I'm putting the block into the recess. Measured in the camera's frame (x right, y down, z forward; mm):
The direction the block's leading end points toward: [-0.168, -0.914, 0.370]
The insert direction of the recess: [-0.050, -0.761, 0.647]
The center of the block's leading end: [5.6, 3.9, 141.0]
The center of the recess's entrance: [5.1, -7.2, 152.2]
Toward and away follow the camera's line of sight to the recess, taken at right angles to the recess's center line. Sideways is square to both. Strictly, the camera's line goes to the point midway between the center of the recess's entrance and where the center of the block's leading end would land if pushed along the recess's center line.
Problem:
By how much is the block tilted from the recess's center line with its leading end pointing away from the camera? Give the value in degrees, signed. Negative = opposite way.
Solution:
-19

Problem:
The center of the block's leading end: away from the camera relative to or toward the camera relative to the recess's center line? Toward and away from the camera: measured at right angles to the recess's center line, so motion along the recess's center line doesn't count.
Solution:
toward

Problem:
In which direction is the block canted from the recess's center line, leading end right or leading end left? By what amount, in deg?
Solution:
left, 5°
